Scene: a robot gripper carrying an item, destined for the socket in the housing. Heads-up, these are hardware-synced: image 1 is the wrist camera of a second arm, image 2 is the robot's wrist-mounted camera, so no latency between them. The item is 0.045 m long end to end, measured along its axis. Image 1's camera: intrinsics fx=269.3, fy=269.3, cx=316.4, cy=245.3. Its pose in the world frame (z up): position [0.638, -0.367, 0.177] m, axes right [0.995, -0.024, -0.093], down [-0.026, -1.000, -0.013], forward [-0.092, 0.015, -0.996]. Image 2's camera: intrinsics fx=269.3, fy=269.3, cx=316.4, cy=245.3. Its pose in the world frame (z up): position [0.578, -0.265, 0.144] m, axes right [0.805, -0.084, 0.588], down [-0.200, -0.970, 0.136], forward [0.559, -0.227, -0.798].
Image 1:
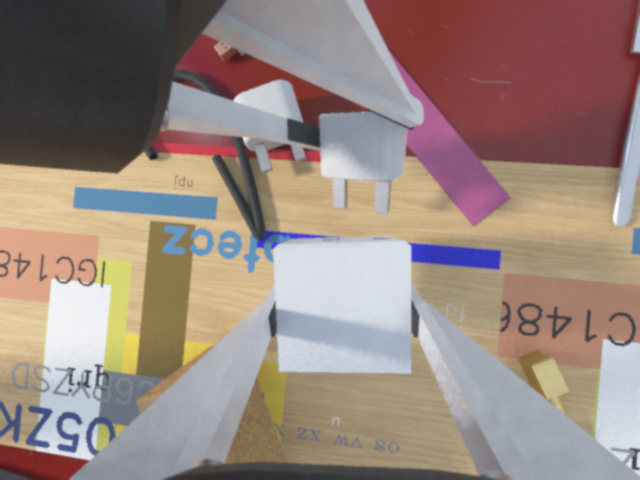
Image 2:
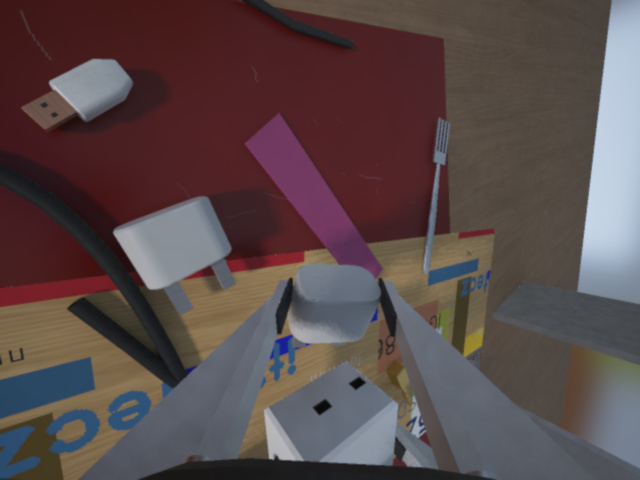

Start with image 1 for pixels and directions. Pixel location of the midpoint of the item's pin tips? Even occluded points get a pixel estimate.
x=360, y=210

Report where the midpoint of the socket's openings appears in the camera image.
x=356, y=239

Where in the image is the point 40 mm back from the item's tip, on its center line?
x=362, y=124

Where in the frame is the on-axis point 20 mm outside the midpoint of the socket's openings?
x=355, y=192

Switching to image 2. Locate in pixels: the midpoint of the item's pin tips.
x=318, y=343

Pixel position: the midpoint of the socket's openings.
x=340, y=394

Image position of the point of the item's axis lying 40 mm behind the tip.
x=337, y=289

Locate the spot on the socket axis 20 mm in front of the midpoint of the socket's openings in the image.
x=341, y=359

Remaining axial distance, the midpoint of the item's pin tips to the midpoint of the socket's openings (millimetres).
13.2 mm

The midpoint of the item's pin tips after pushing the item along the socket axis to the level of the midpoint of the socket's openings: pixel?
x=318, y=364

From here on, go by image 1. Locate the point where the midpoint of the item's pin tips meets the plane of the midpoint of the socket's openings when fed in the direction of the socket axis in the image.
x=360, y=236

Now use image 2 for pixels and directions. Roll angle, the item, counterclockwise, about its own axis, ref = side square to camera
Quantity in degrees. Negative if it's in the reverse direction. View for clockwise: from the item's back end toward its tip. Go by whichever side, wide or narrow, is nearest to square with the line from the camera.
28

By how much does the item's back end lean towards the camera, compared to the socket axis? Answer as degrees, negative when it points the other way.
16

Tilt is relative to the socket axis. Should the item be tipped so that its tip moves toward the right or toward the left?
Its tip should move toward the right.

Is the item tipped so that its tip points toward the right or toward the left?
Its tip points toward the left.

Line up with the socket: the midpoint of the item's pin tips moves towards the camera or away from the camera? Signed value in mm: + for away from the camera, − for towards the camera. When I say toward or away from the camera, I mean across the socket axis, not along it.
-19.6

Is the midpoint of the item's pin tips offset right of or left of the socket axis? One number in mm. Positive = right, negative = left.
-10.9

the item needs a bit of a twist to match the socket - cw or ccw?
ccw

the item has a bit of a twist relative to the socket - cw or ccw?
cw

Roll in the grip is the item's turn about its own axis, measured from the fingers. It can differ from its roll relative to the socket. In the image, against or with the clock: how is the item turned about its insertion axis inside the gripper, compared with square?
against the clock
